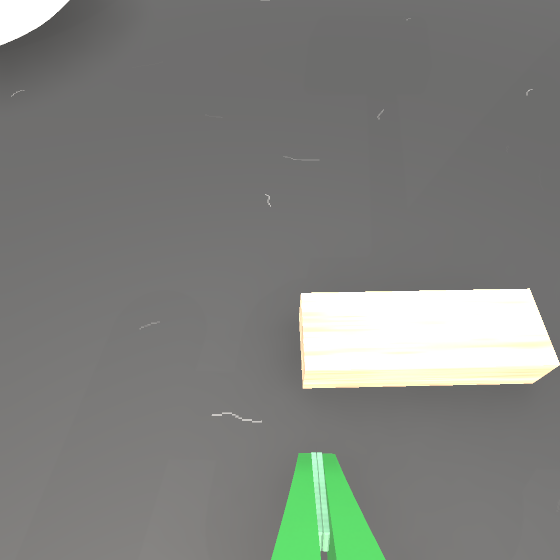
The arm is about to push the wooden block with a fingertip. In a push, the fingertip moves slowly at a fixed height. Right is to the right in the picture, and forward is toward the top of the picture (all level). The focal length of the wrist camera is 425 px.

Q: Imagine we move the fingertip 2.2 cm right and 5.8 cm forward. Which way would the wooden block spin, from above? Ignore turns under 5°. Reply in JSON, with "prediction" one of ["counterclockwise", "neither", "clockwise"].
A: {"prediction": "clockwise"}

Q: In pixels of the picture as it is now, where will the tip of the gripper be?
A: (370, 289)

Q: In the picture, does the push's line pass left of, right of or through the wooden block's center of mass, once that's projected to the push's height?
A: Left of it
